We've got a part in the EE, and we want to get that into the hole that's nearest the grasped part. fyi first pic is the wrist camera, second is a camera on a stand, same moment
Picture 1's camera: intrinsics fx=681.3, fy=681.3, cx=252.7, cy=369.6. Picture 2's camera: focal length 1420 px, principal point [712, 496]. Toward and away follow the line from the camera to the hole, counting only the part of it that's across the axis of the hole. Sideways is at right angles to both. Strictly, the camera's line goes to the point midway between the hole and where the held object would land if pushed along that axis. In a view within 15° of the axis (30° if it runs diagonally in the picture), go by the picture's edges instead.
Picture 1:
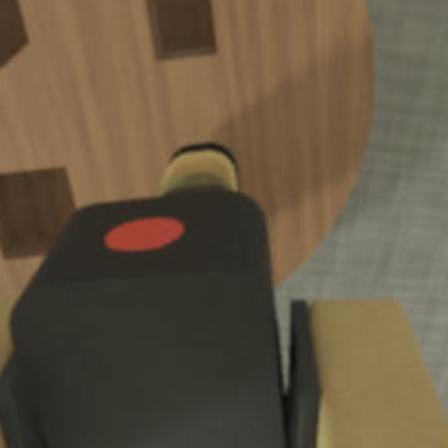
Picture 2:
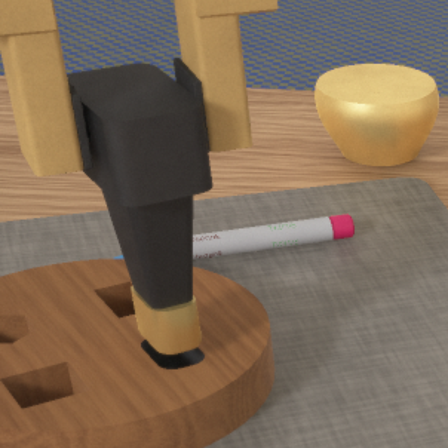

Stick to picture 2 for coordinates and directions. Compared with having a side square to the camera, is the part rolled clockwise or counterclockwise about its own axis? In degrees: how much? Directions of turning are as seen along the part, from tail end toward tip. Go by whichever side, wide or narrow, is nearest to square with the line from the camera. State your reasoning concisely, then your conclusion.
Across its tip, its midline runs from [148, 342] to [191, 331]
Square to the camera, that would run from [147, 339] to [193, 334]
So it's rolled about 18° counterclockwise
Final answer: counterclockwise, 18 deg
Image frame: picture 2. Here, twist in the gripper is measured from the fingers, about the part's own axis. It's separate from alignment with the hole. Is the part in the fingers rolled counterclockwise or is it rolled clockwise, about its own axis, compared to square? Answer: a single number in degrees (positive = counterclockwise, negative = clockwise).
7
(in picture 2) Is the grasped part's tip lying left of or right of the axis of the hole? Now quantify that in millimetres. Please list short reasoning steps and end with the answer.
Tip at [170, 336], hole at [172, 350]
Gap along the axis ≈ 5.3 mm
Pushed straight in, it lands at [172, 350]
Its miss has a component of 0.1 px left
Scale that way ≈ 3.19 px/mm
Offset = 0.1 / 3.19 = 0.0 mm
Final answer: 0.0 mm
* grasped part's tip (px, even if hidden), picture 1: [205, 204]
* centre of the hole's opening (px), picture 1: [207, 196]
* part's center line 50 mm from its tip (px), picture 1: [187, 309]
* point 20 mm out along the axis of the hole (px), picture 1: [201, 229]
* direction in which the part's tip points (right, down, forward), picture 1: [0.00, -0.55, 0.84]
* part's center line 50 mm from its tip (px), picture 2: [147, 195]
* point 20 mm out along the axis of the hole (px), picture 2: [164, 297]
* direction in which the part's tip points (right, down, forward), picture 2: [-0.08, 0.81, 0.58]
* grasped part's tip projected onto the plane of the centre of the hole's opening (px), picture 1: [207, 196]
